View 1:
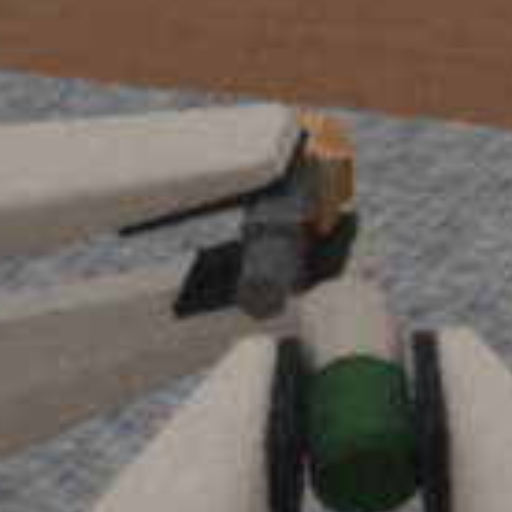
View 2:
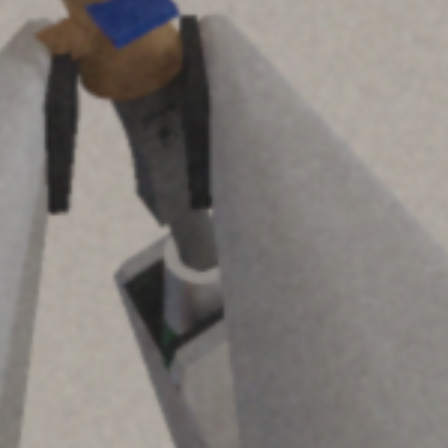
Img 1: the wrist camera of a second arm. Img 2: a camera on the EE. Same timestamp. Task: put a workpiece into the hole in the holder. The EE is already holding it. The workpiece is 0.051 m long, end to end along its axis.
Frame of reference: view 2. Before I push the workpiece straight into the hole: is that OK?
Not yet. Tilt the workpiece's rear end 16° right, pivoting on its tip. Move the workpiece 9.4 mm to the far side. Then push it straight in.
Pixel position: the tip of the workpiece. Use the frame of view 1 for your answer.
(260, 297)
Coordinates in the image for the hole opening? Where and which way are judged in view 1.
(345, 319)
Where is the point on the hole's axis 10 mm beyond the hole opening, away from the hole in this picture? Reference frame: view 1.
(336, 263)
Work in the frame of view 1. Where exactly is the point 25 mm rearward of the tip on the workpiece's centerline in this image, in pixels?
(285, 218)
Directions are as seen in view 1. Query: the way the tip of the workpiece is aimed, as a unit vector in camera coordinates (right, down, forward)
[-0.02, 0.32, -0.95]
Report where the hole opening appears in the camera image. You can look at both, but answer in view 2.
(200, 253)
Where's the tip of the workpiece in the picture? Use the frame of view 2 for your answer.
(201, 253)
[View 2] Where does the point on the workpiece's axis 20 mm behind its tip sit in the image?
(161, 142)
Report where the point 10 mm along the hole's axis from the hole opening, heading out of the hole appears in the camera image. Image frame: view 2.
(202, 204)
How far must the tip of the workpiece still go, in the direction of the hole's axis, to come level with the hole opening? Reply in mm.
11.2 mm
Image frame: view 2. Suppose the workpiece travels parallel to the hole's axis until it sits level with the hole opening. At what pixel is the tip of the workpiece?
(199, 309)
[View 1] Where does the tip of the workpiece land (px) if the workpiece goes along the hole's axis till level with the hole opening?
(265, 362)
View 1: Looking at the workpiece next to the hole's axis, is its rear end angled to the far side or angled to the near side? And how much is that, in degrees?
14° to the far side
